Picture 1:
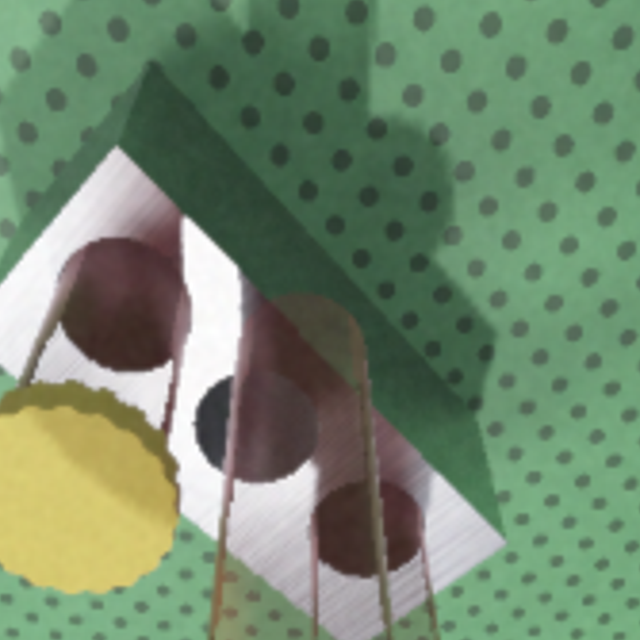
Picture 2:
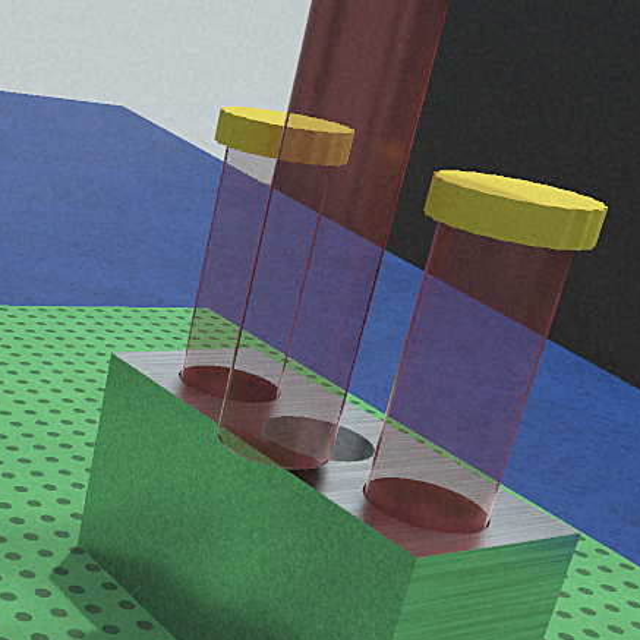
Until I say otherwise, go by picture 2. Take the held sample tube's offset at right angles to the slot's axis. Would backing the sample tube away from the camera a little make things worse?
No

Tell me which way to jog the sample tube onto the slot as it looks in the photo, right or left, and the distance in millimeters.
Right, 9.5 millimeters

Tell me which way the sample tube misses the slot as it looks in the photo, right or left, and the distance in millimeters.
Left, 9.5 millimeters
